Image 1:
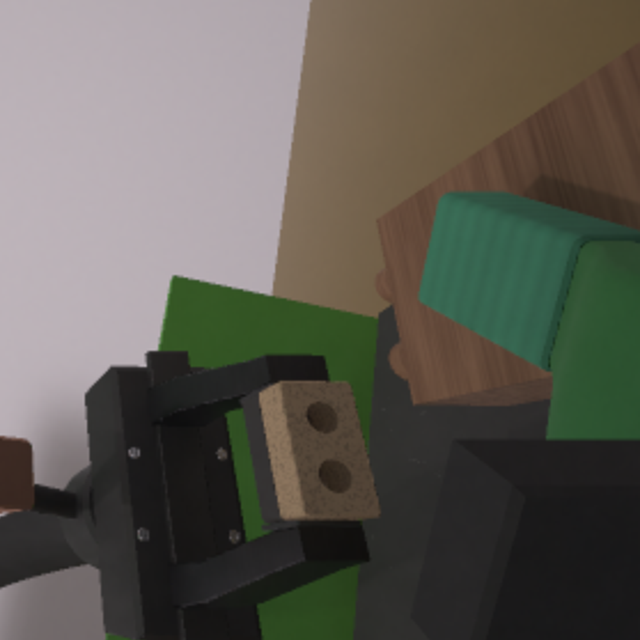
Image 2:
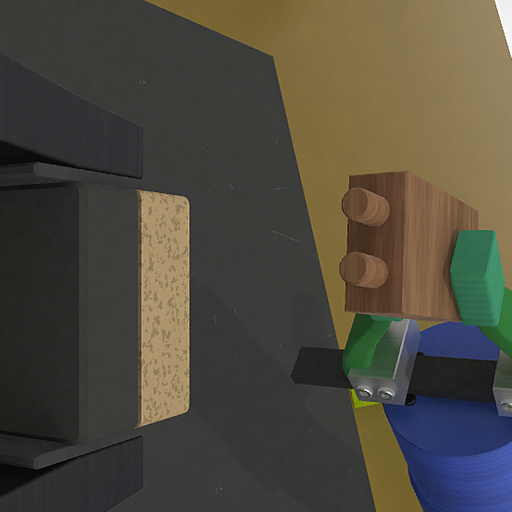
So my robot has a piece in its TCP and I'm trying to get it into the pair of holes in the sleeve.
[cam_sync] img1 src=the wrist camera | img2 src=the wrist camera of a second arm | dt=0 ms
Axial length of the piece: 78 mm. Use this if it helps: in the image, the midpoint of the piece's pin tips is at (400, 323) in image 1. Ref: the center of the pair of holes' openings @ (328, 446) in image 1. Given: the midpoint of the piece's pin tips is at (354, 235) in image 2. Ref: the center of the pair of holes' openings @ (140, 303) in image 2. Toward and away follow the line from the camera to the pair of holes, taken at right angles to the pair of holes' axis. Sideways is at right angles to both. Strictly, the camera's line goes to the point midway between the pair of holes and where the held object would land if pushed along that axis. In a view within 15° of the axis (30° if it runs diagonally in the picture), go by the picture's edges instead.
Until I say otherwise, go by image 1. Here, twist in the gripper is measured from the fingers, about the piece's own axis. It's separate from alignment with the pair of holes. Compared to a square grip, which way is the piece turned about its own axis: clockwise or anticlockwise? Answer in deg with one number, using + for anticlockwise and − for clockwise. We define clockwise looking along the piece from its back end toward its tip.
-1
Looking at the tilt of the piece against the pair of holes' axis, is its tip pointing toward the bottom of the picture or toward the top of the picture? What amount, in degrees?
up, 4 degrees
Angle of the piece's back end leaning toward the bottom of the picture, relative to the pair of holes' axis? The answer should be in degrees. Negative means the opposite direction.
4
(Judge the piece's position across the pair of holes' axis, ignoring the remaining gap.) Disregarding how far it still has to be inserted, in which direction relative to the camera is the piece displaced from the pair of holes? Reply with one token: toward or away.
toward
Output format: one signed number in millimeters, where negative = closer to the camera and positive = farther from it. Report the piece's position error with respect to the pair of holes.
-9.3
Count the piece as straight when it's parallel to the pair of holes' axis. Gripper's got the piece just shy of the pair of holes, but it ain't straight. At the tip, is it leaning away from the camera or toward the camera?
Away
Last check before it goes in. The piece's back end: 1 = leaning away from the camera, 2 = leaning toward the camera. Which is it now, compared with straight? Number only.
2
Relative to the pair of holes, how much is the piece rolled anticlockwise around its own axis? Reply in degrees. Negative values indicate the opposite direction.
0
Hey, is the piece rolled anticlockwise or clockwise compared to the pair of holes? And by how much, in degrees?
0 degrees
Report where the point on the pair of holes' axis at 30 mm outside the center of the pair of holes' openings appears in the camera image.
(391, 425)
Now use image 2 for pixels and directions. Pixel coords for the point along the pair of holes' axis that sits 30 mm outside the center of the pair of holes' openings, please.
(225, 297)
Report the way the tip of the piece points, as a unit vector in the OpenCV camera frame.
[-0.53, -0.10, -0.84]
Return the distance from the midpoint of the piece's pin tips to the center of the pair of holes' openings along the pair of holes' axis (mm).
65.7 mm
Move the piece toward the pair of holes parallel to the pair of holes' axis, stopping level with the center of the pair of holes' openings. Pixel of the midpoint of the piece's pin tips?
(215, 221)
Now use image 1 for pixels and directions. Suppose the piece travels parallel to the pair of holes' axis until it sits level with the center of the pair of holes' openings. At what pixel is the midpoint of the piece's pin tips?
(263, 395)
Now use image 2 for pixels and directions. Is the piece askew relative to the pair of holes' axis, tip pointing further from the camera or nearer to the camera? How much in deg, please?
further, 4 degrees
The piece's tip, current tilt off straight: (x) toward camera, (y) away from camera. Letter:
y
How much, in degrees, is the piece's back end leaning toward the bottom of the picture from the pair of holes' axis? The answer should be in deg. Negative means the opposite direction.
6
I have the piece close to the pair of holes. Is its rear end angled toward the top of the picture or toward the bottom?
Bottom
